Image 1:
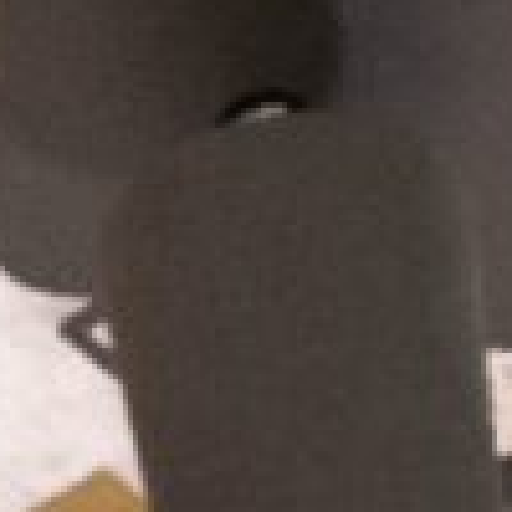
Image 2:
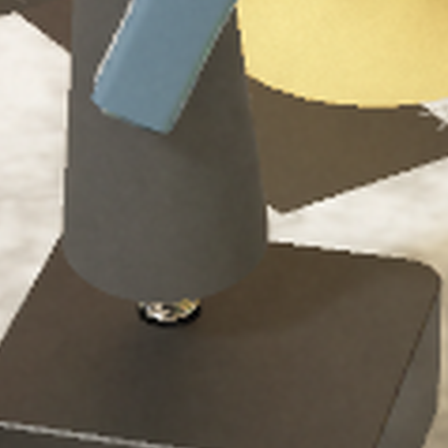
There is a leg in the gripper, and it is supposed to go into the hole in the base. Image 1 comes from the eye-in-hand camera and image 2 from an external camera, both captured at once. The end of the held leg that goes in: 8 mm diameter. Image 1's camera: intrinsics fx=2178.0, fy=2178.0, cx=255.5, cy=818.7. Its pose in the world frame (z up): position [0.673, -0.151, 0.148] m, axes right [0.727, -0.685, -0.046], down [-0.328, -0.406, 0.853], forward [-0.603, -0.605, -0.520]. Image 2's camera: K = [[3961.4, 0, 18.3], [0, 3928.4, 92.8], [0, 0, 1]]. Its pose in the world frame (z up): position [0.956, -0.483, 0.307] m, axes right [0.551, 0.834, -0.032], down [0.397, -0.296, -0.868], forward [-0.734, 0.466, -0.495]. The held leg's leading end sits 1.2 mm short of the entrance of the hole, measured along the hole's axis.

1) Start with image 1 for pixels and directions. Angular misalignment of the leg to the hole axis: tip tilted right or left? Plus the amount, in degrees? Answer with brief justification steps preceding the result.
Tip at (267, 147)
30 mm back along its center line: (318, 455)
If it were straight, that would be at (247, 456)
The difference has a component of 70.1 px right
At about 14.85 px/mm, that's 70.1 / 14.85 = 4.7 mm
Its rear end leans asin(4.7 / 30) = 9° that way, so its tip points left
So: Left, 9°

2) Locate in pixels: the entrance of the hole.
(270, 135)

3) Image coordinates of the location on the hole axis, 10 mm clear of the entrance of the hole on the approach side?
(265, 231)

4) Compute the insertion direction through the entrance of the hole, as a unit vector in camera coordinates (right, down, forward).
[0.05, -0.85, 0.52]

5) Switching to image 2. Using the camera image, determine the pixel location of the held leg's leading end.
(168, 302)

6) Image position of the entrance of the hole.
(169, 310)

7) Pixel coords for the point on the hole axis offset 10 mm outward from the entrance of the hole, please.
(168, 247)

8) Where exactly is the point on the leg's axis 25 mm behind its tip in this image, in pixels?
(161, 158)

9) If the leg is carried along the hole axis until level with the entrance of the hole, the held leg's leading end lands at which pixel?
(168, 309)

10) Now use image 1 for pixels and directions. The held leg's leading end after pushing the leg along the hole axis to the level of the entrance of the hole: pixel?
(267, 136)
